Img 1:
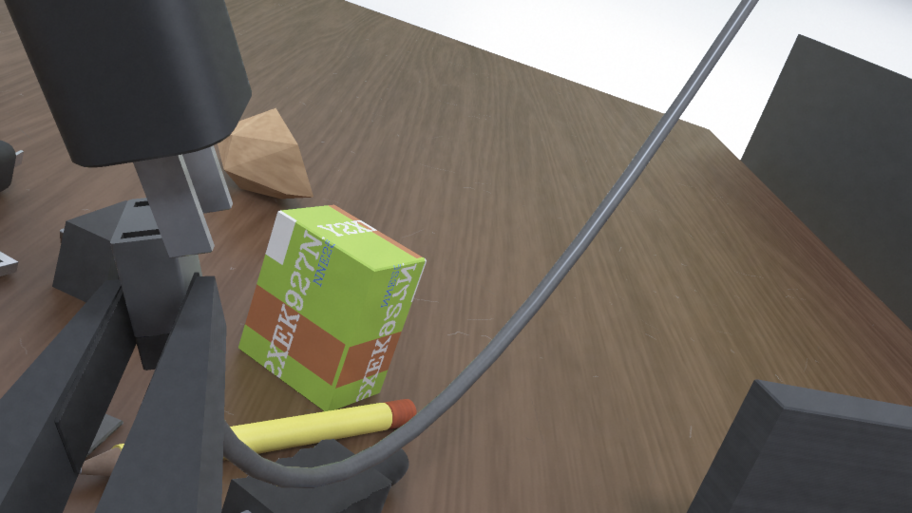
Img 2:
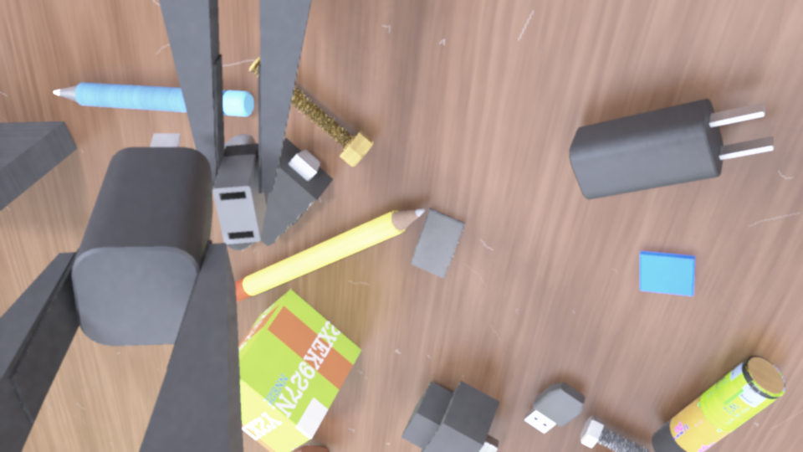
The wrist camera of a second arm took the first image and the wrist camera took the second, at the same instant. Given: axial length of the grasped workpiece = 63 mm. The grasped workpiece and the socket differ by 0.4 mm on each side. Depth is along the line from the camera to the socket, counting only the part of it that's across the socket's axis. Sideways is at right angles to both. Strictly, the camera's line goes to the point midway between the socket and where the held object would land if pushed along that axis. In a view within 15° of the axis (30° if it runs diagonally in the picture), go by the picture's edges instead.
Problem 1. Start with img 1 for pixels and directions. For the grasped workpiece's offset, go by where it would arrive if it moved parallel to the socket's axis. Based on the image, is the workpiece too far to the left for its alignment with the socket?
No
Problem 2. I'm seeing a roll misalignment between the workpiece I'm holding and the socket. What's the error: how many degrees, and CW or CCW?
8° CW
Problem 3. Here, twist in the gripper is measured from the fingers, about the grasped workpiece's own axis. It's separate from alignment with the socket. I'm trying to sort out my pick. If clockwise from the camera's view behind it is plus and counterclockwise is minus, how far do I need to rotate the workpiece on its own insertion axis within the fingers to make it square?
-8°
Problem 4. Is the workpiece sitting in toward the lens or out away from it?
in
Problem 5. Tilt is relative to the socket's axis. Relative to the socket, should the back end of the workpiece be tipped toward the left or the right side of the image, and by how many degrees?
Toward the right side, 7 degrees
